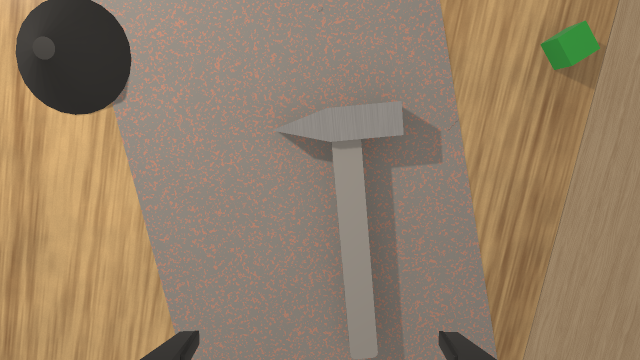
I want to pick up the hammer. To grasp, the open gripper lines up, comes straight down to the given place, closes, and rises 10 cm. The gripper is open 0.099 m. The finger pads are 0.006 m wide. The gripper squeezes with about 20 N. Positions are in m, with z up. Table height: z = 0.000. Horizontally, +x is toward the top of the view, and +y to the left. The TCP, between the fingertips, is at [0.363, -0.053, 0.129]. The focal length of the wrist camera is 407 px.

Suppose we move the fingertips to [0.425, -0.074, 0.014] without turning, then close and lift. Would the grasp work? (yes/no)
yes

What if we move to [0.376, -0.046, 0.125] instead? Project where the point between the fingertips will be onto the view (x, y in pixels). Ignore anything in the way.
[302, 302]

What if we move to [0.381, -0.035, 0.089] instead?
[282, 261]

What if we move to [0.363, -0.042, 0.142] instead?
[289, 355]

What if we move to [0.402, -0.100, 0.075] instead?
[406, 215]

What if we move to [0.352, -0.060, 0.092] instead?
[333, 319]

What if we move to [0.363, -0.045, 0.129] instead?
[299, 337]

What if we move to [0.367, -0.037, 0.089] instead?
[287, 288]

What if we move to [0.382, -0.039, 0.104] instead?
[289, 271]
